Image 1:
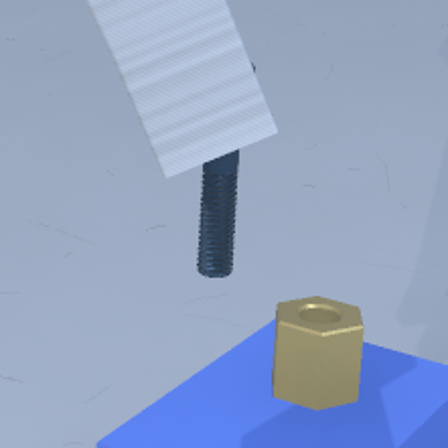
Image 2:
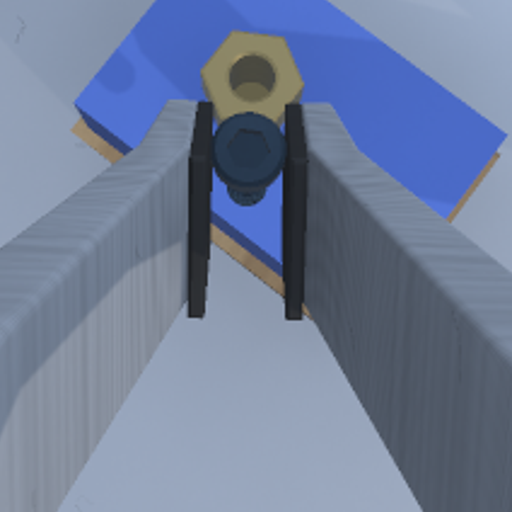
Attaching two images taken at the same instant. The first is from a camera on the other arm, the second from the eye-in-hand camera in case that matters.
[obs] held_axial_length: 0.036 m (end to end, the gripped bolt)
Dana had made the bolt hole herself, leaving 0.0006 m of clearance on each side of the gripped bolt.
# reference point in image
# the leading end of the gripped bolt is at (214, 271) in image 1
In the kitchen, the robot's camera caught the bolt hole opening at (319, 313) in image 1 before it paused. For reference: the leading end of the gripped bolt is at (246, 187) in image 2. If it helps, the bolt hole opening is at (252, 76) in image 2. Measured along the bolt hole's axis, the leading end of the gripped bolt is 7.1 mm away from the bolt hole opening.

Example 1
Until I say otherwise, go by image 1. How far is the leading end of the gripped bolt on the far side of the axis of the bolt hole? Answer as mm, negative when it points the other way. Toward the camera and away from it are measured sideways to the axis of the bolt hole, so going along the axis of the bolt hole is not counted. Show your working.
Image 1: tip at (214, 271), bolt hole at (319, 313)
Image 2: tip at (246, 187), bolt hole at (252, 76)
Let g be the gap along the axis, d the offset away from image 1's camera, and s the offset to the right in image 1
s ≈ -17.9 mm
In image 1 it looks 5.4 mm out along the axis: 0.92 g + 0.39 d + 0.01 s = 5.4
In image 2 it looks -0.1 mm across the axis (right is positive): -0.99 d + 0.14 s = -0.1
Solving: g = 7.1 mm, d = -2.4 mm
=> -2.4
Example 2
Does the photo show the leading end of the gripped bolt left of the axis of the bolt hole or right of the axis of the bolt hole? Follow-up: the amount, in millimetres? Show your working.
Tip at (214, 271), bolt hole at (319, 313)
Gap along the axis ≈ 7.1 mm
Pushed straight in, it lands at (212, 311)
Its miss has a component of 107.4 px left
Scale that way ≈ 6.02 px/mm
Offset = 107.4 / 6.02 = 17.8 mm
=> 17.8 mm left
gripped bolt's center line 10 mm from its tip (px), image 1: (217, 214)
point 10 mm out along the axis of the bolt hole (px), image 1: (324, 257)
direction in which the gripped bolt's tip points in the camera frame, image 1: [-0.05, 0.97, 0.25]
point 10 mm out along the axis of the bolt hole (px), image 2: (252, 62)
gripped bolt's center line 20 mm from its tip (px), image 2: (247, 167)
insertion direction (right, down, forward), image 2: [0.00, 0.19, 0.98]
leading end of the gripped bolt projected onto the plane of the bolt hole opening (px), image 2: (246, 193)
